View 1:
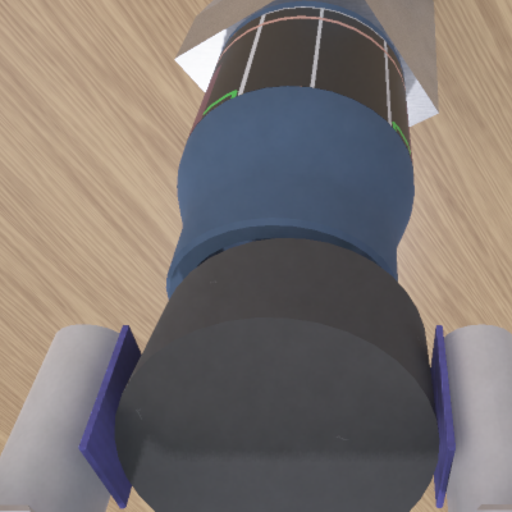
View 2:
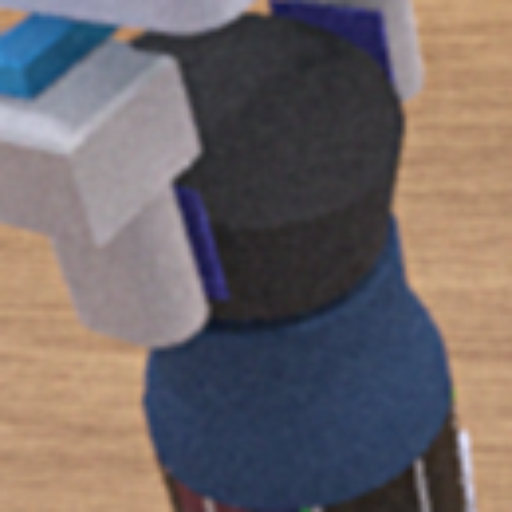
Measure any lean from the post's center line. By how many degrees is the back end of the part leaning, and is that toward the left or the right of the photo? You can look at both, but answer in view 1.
3°, toward the left.

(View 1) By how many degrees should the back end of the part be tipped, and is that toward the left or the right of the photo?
3°, toward the right.

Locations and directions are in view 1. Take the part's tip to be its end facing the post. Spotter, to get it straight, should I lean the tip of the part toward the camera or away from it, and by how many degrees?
Toward the camera, 16°

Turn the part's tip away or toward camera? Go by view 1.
toward

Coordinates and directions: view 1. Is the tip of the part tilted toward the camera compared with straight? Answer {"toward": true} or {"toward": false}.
{"toward": false}

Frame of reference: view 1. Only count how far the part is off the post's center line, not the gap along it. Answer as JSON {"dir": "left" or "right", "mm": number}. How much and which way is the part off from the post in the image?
{"dir": "right", "mm": 3.3}

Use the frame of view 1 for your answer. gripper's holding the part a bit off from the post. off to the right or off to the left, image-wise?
to the right
